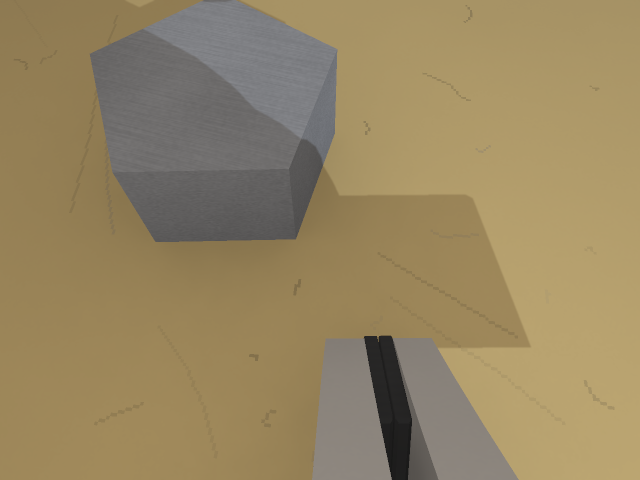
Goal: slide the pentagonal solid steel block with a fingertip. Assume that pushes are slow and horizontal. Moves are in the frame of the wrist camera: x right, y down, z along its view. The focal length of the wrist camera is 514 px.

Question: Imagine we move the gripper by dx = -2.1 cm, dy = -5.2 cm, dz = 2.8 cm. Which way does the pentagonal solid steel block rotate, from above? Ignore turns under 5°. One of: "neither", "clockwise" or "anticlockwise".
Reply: anticlockwise
